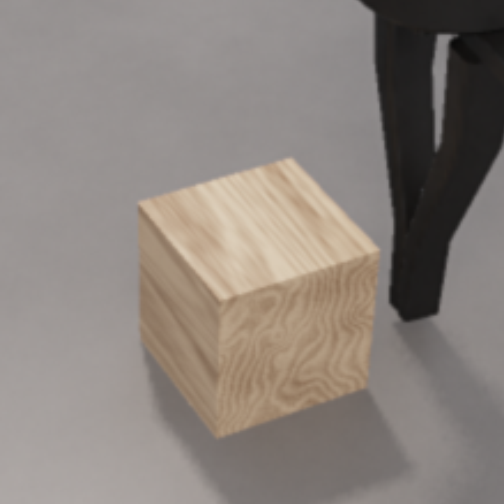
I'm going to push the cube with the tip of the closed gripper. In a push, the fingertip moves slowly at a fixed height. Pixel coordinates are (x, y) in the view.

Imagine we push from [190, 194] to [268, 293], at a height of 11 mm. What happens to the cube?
It slides, and turns clockwise by about 20° (seen from above).
